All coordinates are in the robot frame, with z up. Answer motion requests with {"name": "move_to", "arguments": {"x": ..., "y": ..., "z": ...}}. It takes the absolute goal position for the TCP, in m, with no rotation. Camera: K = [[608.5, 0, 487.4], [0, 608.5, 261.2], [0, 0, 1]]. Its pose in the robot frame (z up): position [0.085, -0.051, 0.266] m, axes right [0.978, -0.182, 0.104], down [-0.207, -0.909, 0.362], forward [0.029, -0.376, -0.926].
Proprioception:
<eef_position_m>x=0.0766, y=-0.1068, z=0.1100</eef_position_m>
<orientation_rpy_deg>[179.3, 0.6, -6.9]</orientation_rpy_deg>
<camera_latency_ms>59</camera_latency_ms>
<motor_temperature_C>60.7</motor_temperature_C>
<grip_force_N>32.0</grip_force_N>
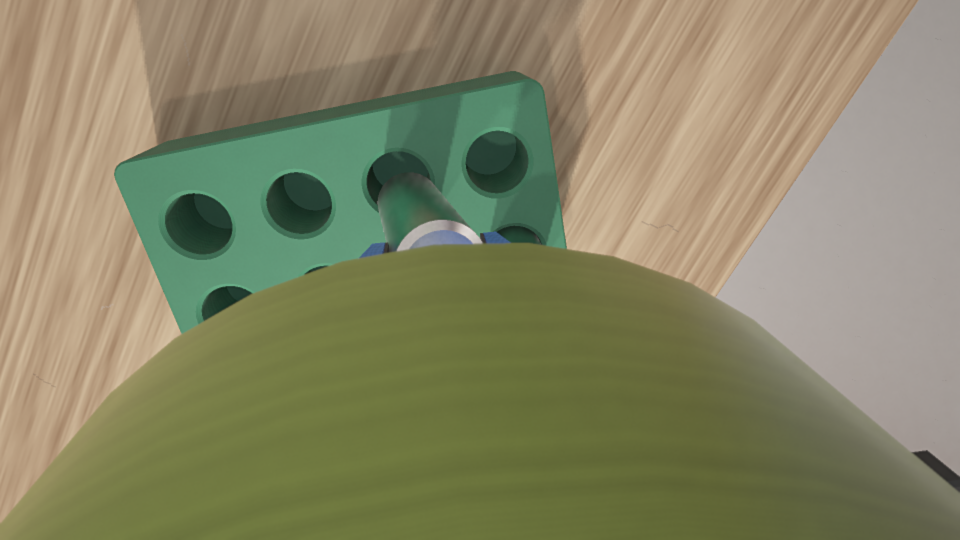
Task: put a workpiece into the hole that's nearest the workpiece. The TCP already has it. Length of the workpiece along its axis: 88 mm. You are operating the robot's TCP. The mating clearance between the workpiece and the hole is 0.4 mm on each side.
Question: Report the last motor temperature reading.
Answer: 60.7 C
